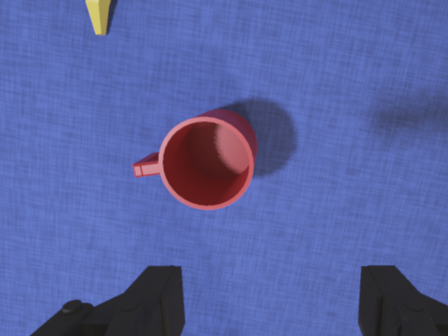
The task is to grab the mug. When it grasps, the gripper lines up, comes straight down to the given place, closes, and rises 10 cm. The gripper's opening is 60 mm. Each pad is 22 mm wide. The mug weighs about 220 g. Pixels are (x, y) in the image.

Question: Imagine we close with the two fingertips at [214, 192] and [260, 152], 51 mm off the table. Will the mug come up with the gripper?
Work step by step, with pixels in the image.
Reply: Way in: a finger hits the mug at [205, 205].
Answer: No
